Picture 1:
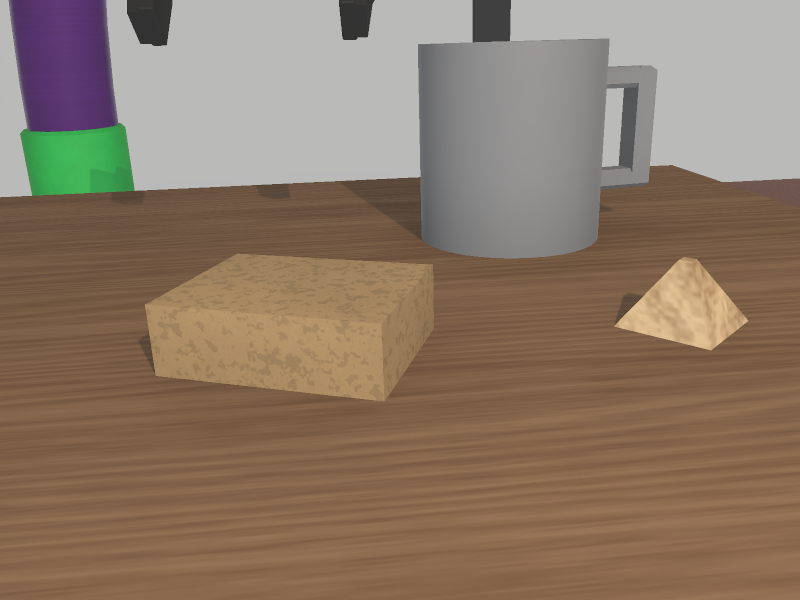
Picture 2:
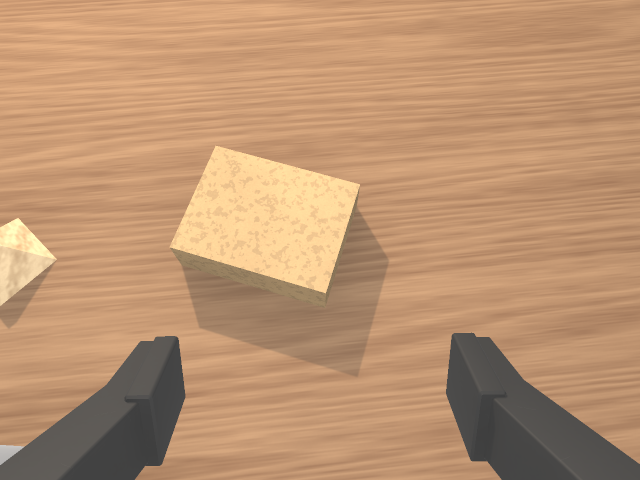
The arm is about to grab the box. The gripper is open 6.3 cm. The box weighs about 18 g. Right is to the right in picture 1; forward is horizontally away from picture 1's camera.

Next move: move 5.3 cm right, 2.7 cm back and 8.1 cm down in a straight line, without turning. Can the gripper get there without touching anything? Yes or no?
No
